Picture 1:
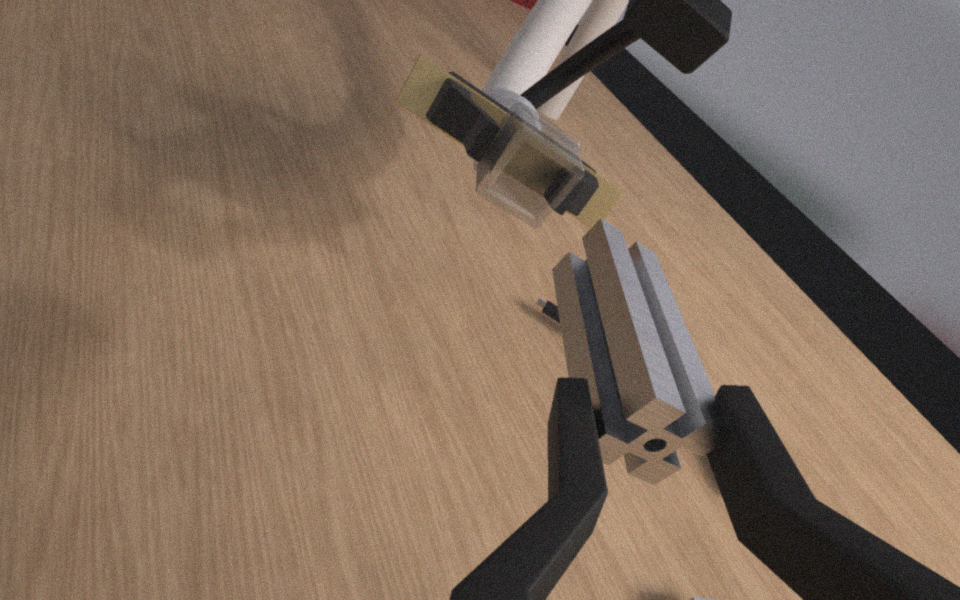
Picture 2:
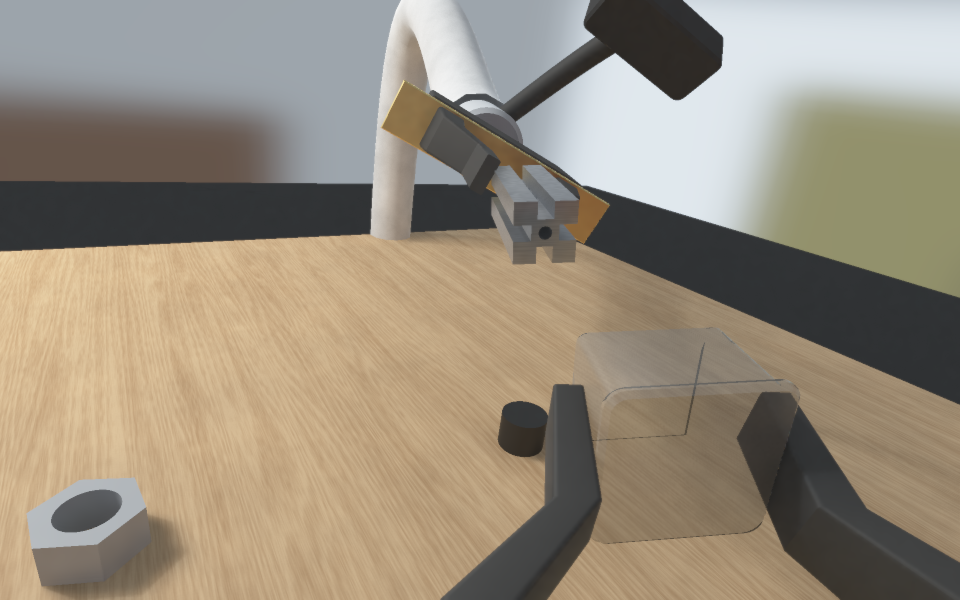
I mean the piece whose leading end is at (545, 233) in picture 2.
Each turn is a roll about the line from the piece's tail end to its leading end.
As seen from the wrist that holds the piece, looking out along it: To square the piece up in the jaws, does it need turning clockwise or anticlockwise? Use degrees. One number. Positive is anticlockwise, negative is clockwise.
+31
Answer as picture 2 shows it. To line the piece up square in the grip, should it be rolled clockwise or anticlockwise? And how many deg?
clockwise, 31°
